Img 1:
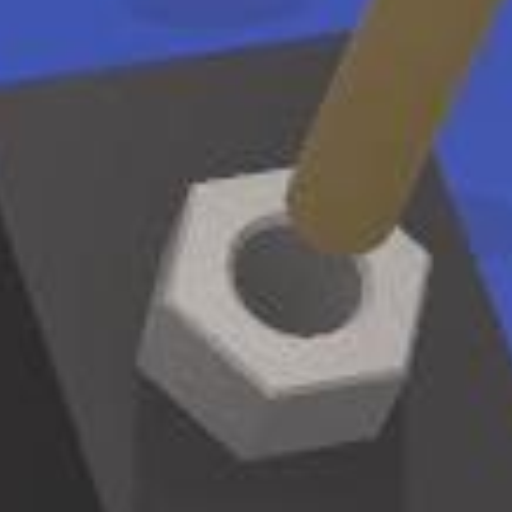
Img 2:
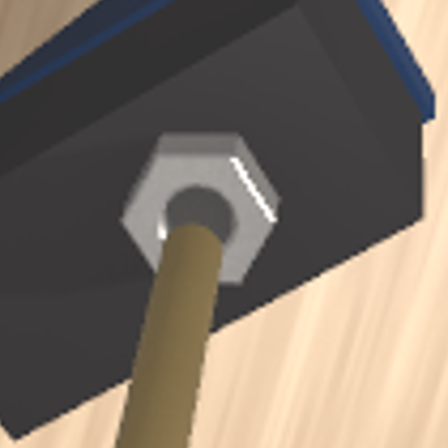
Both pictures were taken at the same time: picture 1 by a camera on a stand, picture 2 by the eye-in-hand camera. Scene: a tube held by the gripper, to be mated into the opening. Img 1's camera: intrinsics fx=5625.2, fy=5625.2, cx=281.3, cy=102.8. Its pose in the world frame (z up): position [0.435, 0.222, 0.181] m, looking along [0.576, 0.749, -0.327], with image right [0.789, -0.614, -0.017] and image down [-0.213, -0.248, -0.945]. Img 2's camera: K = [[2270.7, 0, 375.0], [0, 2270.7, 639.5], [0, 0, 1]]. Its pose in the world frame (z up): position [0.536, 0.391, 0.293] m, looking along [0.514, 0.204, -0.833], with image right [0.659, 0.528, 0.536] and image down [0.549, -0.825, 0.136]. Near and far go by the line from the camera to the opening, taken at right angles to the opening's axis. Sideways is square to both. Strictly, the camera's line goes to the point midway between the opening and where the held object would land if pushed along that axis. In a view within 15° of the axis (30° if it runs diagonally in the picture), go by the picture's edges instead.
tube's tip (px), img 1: [340, 207]
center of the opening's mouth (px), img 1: [300, 275]
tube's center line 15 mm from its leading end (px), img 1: [404, 66]
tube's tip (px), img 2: [192, 253]
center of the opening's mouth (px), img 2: [197, 222]
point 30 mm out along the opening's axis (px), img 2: [175, 328]
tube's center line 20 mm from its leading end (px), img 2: [177, 325]
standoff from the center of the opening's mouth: 8.0 mm
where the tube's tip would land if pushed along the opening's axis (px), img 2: [198, 226]
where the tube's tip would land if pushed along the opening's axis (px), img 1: [308, 278]
